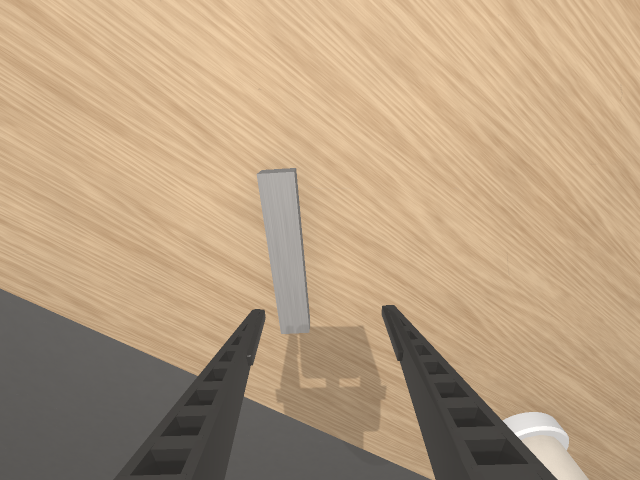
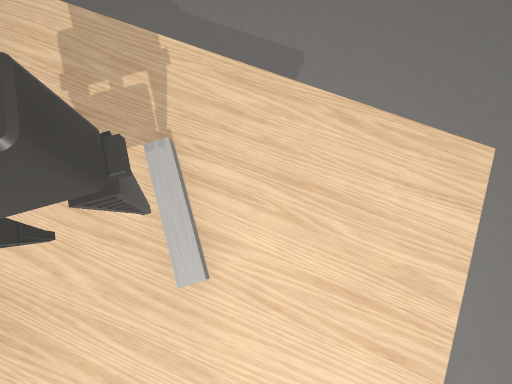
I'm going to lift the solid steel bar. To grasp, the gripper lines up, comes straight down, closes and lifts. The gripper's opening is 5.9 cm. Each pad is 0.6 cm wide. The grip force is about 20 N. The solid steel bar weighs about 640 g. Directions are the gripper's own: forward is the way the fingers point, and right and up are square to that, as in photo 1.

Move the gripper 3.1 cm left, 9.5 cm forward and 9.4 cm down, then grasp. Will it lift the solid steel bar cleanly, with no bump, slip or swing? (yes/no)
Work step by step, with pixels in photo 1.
Open fingertips: [262, 327] and [322, 325]
Their height above the table: 1.1 cm
Way in: clear.
The fingers overlap it by 0.9 cm from their tips.
Width at the pads: 2.7 cm
Once gripped, the pads press on it head-on.
Weight: about 640 g
Center of mass: [287, 258], 7.5 cm horizontally from the middle of where it's gripped
That's more twist than the pads can resist.
Answer: no

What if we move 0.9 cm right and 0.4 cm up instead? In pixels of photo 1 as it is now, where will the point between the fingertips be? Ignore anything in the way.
[341, 304]

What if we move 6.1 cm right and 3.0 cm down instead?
[435, 351]

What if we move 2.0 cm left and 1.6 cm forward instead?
[286, 294]

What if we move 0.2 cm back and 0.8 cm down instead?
[323, 325]

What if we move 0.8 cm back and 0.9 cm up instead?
[323, 306]

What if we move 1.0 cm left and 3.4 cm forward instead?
[306, 276]

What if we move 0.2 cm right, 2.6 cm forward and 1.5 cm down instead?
[325, 304]

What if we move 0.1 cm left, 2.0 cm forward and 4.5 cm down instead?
[323, 348]
